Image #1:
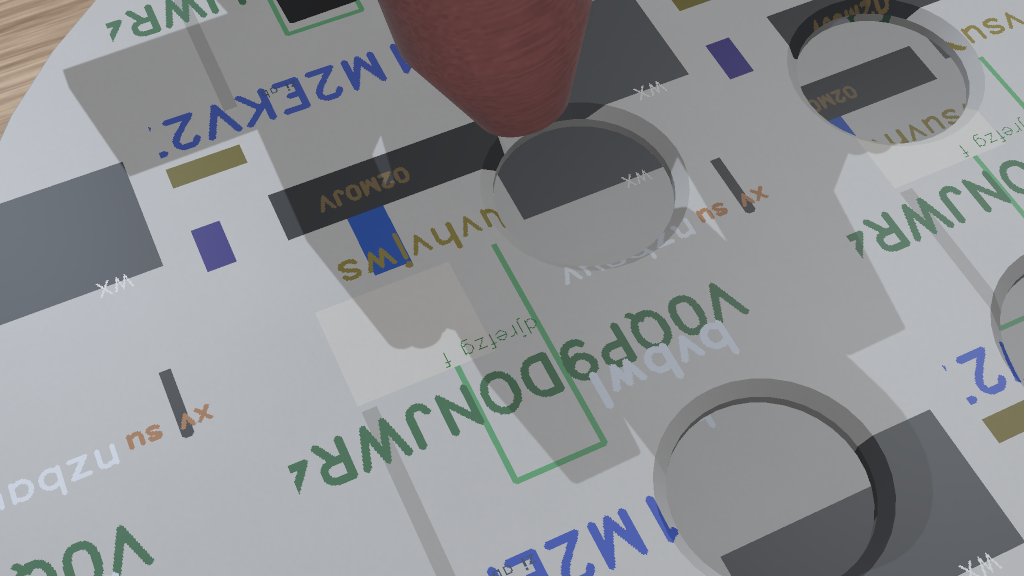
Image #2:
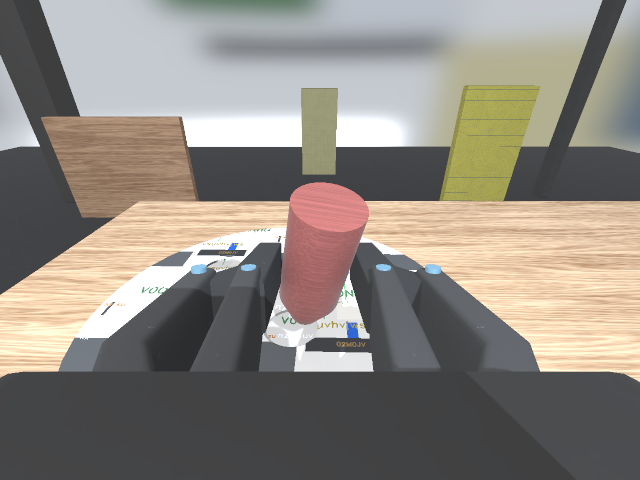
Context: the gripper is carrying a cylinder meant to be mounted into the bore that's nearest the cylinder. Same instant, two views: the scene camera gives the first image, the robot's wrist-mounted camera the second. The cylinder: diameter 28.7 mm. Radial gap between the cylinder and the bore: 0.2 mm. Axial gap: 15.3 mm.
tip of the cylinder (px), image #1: (522, 104)

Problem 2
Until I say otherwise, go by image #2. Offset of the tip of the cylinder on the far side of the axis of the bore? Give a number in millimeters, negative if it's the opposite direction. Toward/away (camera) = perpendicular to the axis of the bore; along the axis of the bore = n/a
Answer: -8

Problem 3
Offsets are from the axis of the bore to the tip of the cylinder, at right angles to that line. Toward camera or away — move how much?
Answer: 8 mm away from the camera.
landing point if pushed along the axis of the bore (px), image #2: (305, 333)
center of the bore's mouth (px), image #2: (292, 324)

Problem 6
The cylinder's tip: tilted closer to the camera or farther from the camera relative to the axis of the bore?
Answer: farther
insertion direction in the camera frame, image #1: [-0.01, 0.53, 0.85]
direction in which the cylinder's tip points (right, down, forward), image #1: [0.25, 0.64, 0.72]
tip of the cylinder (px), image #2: (304, 312)
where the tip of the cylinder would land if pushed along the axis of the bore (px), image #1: (520, 167)
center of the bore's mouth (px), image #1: (584, 182)
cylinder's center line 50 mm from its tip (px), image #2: (320, 243)
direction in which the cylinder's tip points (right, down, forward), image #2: [-0.16, 0.72, 0.68]
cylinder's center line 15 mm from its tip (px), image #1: (496, 24)
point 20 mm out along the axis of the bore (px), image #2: (290, 296)
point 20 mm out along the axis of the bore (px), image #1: (592, 99)

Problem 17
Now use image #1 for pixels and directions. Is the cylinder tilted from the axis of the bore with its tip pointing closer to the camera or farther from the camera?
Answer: closer

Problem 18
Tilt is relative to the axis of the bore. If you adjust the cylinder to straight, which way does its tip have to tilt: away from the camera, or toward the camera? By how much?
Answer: Away from the camera, 8 degrees
